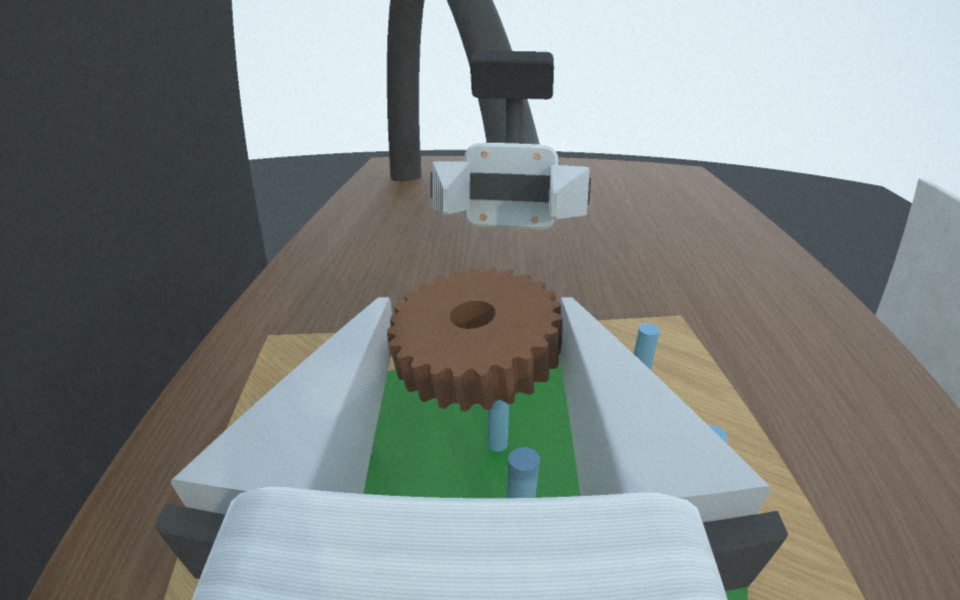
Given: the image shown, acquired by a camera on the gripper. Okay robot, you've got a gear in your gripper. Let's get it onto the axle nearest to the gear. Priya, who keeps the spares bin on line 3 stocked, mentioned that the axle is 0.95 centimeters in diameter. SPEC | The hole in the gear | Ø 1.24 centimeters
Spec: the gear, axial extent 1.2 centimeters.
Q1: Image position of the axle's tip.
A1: (524, 458)
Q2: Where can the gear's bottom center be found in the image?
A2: (477, 348)
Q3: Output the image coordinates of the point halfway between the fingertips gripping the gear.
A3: (475, 318)
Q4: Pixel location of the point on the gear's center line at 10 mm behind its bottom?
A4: (473, 320)
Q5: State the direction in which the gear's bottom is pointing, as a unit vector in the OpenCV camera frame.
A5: [0.11, 0.82, 0.57]
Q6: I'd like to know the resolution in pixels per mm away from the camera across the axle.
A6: 2.4
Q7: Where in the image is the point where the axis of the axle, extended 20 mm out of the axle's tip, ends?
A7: (527, 411)
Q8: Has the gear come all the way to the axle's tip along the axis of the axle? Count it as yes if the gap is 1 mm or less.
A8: No
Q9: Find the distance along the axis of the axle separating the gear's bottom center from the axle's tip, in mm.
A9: 32.4
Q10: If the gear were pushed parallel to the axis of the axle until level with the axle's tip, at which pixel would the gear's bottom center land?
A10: (478, 430)
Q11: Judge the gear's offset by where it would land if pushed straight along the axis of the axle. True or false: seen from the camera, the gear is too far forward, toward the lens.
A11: False
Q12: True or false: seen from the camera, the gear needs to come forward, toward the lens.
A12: True
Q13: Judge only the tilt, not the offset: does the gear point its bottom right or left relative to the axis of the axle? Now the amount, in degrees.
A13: 6 deg right
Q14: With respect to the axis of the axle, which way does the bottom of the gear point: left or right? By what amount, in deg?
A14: 6 deg right
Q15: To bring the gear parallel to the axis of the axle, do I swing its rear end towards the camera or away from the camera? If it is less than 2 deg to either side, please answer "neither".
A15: Away
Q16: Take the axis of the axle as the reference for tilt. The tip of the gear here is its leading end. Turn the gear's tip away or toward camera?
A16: toward
